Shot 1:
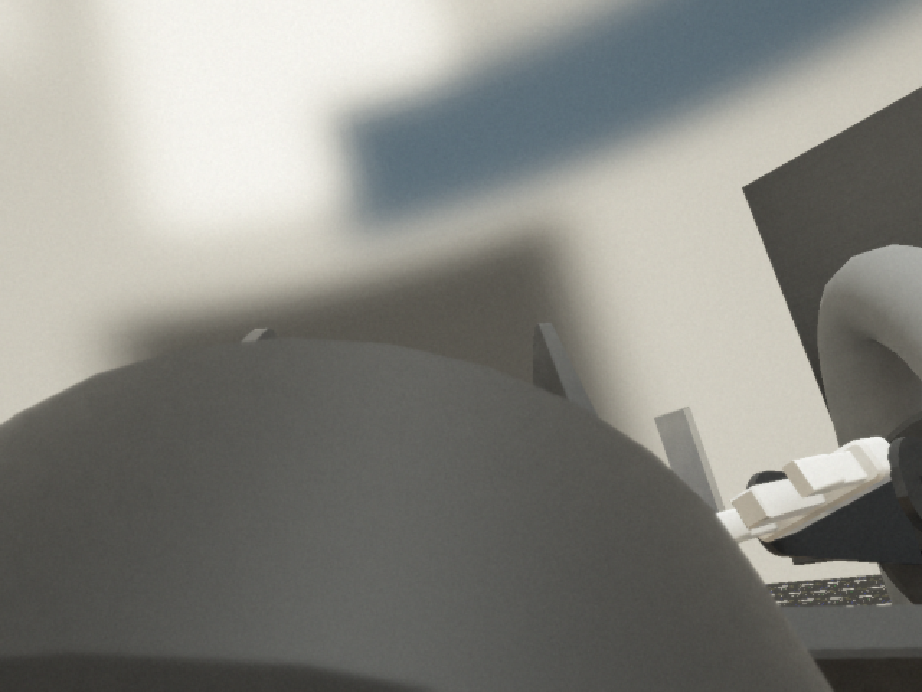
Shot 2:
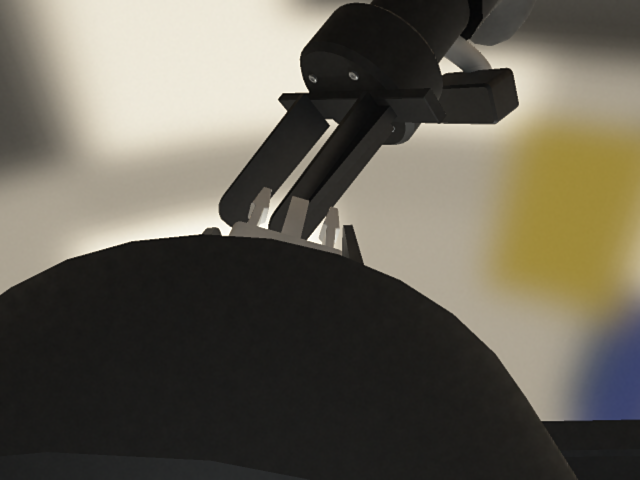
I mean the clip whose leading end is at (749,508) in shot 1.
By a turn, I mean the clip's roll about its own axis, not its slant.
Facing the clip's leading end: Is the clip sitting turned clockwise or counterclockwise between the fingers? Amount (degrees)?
Counterclockwise, 17 degrees

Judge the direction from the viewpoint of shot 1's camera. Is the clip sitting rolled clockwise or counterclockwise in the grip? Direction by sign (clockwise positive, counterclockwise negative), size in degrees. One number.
-17
